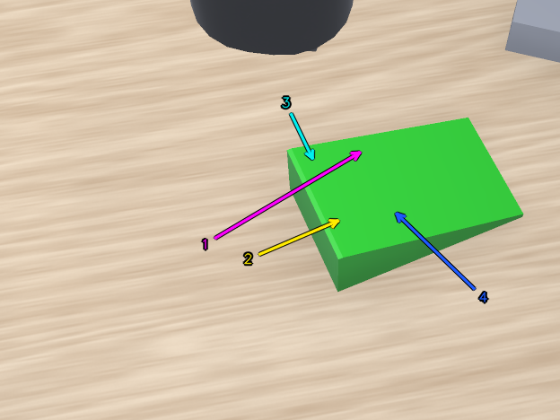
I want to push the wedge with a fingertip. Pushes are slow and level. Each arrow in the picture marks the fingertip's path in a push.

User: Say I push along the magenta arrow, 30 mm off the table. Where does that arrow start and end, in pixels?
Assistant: From (215, 237) to (359, 152)

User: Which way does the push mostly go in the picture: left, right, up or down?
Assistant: right

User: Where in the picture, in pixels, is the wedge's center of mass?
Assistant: (381, 200)

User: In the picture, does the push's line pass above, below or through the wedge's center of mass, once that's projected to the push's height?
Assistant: Above it

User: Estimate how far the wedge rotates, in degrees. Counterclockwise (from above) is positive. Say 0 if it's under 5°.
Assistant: -29
